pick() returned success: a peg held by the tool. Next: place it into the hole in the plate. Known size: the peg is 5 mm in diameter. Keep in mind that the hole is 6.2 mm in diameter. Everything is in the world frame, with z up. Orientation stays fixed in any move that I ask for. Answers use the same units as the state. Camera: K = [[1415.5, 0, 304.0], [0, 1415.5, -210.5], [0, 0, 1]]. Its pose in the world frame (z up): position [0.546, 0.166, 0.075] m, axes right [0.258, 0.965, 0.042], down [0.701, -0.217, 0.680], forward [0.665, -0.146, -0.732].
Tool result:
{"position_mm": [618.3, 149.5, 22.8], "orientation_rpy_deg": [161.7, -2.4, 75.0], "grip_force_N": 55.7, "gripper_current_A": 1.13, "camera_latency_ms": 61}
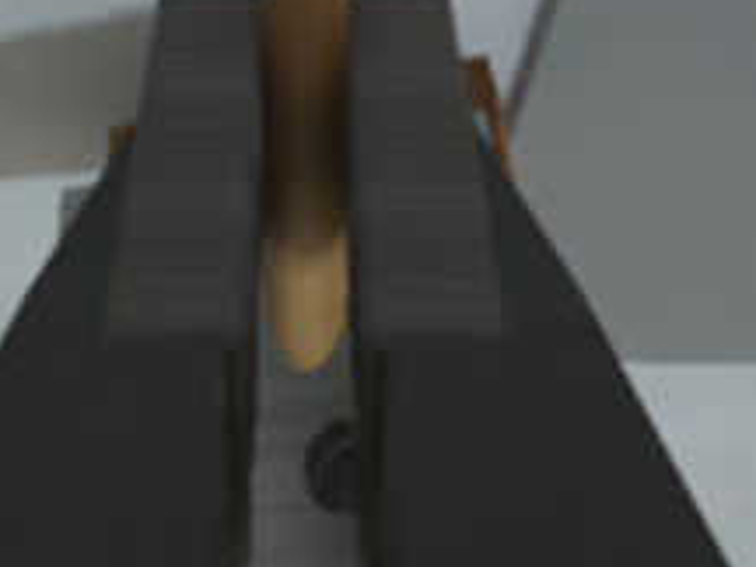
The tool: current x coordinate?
618.3 mm
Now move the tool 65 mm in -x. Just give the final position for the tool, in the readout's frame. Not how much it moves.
[553.3, 149.5, 22.8]
